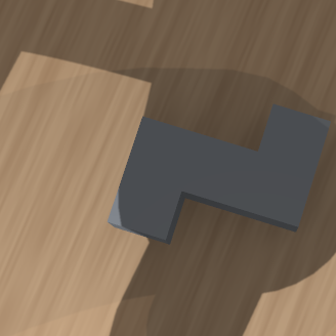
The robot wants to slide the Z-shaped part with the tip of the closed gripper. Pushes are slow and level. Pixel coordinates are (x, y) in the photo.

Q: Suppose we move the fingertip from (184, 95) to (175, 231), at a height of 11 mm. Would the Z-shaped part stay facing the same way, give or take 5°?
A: No.

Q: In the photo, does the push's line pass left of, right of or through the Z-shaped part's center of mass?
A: Left of it

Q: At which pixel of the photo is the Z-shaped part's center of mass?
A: (220, 175)

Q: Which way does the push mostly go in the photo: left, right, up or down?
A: down
